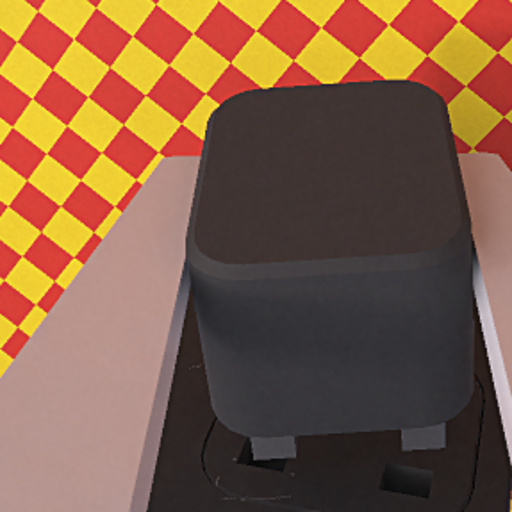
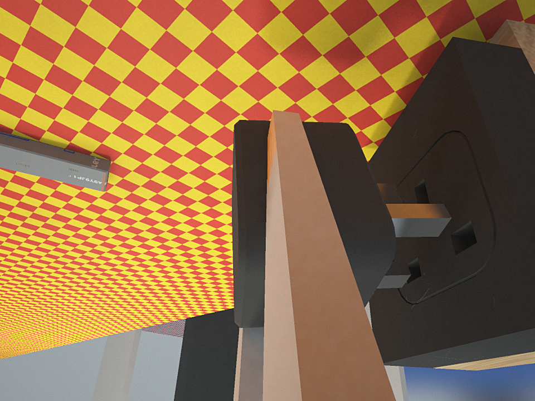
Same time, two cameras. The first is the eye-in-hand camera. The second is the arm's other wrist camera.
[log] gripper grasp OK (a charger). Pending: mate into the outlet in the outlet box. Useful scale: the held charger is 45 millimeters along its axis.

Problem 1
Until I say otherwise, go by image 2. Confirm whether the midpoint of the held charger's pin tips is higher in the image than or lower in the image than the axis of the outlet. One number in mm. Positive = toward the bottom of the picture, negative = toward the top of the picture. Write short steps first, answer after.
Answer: Tip at [408, 219], outlet at [427, 222]
Gap along the axis ≈ 5.3 mm
Pushed straight in, it lands at [427, 221]
Its miss has a component of 0.1 px toward the top of the picture
Scale that way ≈ 3.84 px/mm
Offset = 0.1 / 3.84 = 0.0 mm
Answer: 0.0
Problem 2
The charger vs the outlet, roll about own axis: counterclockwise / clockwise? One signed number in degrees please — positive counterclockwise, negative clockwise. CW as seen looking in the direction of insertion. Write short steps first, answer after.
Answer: Across its tip, its midline runs from [393, 188] to [425, 257]
Matched to the outlet, that would run from [397, 182] to [420, 262]
So it's rolled about 14° counterclockwise
Answer: 14
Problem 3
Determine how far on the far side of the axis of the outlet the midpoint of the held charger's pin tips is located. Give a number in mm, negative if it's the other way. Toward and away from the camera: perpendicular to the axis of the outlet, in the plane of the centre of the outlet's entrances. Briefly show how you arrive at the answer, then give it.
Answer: Image 2: tip at [408, 219], outlet at [427, 222]
Image 1: tip at [347, 393], outlet at [347, 420]
Let g be the gap along the axis, d the offset away from image 2's camera, and s the offset downward in image 2
s ≈ 0.0 mm
In image 2 it looks 4.6 mm out along the axis: 0.86 g + 0.52 d = 4.6
In image 1 it looks 0.0 mm across the axis (right is positive): -0.74 d - 0.68 s = 0.0
Solving: g = 5.3 mm, d = 0.0 mm
Answer: 0.0
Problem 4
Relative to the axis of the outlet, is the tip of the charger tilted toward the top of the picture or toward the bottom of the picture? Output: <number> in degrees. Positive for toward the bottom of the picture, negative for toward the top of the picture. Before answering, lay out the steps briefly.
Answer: Tip at [408, 219]
30 mm back along its center line: [294, 220]
If it were straight, that would be at [294, 207]
The difference has a component of 12.7 px toward the bottom of the picture
At about 4.03 px/mm, that's 12.7 / 4.03 = 3.2 mm
Its tail end leans asin(3.2 / 30) = 6° that way, so its tip points toward the top of the picture
Answer: -6
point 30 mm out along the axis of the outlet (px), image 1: [347, 262]
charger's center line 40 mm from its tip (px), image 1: [329, 187]
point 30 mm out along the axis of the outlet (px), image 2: [315, 210]
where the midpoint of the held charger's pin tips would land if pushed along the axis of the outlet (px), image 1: [348, 420]
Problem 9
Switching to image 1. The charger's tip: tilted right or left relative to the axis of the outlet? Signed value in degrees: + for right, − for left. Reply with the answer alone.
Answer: 4
